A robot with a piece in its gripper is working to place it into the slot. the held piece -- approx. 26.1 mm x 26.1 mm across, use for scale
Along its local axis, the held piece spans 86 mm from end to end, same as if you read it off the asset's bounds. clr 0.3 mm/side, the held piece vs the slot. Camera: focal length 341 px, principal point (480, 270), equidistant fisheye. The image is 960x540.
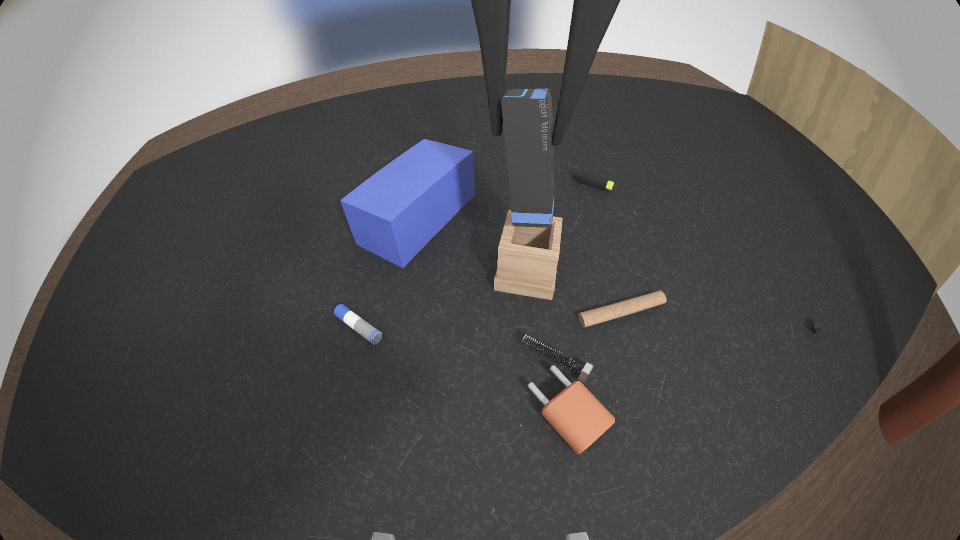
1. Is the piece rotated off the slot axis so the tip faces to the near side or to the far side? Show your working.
If it were straight, the piece would be seen about 50° from end-on
It's seen about 57° from end-on
Its back end leans 57 - 50 = 7° to the far side, so its tip points to the near side
Final answer: near side
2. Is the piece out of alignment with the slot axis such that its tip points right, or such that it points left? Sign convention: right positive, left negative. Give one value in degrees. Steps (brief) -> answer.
Tip at (534, 216)
50 mm back along its center line: (531, 149)
If it were straight, that would be at (540, 153)
The difference has a component of 10.4 px left
At about 1.65 px/mm, that's 10.4 / 1.65 = 6.3 mm
Its back end leans asin(6.3 / 50) = 7° that way, so its tip points right
Final answer: +7
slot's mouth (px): (532, 231)
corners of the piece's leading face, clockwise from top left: (518, 206), (554, 207), (551, 228), (512, 226)
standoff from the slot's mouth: 12.8 mm
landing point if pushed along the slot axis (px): (532, 230)
